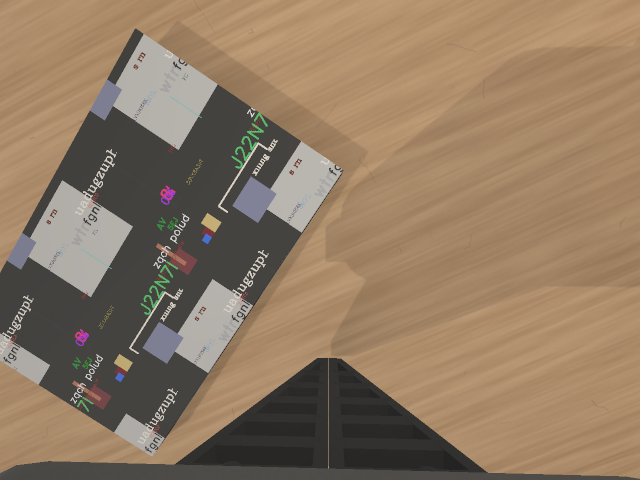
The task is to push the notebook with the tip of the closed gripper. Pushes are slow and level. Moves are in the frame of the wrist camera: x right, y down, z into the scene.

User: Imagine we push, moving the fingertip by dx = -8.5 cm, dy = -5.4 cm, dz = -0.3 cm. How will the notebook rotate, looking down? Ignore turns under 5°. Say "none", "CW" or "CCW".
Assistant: none

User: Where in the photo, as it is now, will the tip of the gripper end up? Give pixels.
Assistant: (114, 230)

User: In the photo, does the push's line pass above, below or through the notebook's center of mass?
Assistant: Through it
